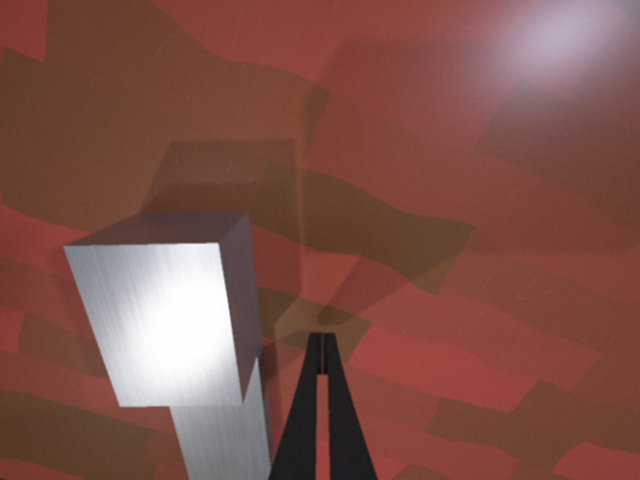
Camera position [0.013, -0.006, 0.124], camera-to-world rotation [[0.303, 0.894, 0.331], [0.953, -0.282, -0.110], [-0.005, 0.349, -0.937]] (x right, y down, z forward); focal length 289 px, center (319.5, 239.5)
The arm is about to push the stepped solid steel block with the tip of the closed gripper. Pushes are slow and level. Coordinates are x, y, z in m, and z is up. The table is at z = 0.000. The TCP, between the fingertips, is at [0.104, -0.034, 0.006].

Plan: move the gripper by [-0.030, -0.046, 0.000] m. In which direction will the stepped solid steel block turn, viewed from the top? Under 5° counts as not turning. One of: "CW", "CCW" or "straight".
CCW
